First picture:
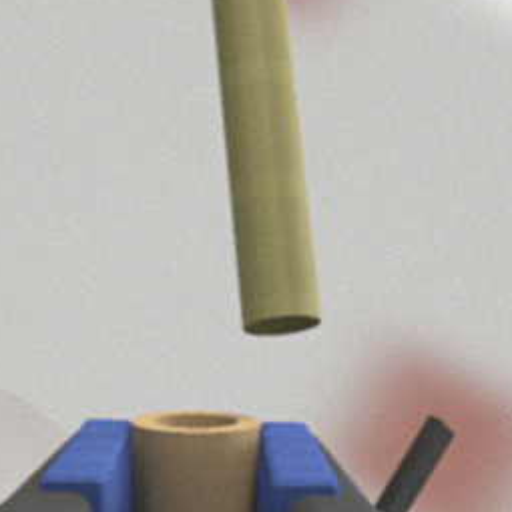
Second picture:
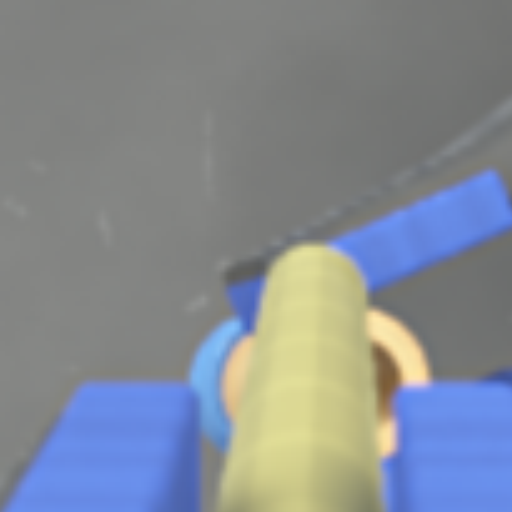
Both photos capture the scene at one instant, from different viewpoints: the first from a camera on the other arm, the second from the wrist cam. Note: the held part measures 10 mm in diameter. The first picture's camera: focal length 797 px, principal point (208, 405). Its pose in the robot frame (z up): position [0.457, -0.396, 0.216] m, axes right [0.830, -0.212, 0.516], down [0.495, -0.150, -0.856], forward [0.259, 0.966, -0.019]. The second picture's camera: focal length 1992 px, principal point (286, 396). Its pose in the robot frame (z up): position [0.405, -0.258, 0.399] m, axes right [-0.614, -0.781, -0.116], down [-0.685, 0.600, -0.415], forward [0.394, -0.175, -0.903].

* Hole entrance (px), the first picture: (195, 420)
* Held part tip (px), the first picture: (281, 326)
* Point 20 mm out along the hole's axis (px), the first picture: (197, 257)
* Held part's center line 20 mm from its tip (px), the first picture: (266, 177)
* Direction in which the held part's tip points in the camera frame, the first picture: [0.09, 0.98, -0.16]
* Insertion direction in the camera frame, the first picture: [-0.02, 0.99, 0.15]
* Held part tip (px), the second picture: (315, 296)
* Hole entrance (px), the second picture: (353, 385)
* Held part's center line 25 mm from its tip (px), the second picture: (312, 344)
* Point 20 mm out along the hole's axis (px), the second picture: (406, 384)
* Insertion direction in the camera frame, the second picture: [-0.22, 0.00, 0.98]
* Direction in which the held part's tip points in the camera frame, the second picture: [0.02, -0.21, 0.98]
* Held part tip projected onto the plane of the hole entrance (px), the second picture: (288, 302)
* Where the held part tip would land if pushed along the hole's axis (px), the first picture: (279, 418)

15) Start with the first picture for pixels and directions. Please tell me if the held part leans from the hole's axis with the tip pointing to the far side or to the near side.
Near side

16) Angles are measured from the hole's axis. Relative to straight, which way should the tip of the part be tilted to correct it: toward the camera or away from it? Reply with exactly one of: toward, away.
away

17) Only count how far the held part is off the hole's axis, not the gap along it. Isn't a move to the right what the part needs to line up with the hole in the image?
No

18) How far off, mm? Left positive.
-11 mm

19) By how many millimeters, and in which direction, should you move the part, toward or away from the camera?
3 mm toward the camera

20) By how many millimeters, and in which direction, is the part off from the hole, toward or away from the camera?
3 mm away from the camera

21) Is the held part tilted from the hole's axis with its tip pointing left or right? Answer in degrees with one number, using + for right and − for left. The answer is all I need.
6.4

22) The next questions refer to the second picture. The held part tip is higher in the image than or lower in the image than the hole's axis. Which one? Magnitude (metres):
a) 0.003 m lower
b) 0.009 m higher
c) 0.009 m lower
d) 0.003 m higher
b

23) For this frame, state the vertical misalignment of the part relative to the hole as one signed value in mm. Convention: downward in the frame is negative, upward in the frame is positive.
+9 mm
